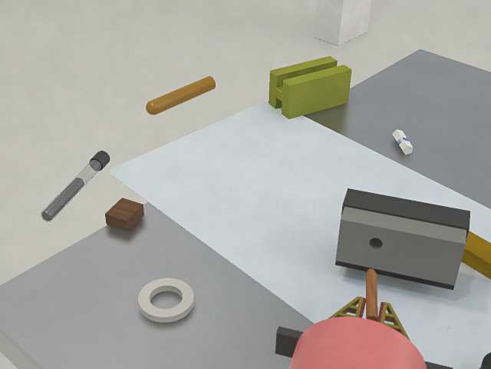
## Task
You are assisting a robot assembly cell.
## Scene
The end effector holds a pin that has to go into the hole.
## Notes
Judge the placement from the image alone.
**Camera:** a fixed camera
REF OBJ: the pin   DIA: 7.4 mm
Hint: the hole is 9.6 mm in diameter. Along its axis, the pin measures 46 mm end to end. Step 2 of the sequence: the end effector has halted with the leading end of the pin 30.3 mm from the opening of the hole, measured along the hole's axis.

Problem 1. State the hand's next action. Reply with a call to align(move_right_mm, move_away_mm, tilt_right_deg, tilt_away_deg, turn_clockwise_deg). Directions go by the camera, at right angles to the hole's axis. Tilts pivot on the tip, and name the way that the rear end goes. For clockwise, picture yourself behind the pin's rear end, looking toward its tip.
align(-1.2, 0.0, -9, 0, 0)
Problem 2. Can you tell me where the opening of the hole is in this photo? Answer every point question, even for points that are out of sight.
(375, 243)
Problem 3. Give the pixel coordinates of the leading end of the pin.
(371, 271)
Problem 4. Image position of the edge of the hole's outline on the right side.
(382, 244)
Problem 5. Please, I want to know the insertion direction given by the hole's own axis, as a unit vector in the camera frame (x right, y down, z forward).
[0.29, -0.54, 0.79]
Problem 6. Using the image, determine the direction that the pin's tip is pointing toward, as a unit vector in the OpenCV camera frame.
[0.14, -0.56, 0.81]
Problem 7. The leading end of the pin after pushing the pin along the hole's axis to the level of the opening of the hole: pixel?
(377, 243)
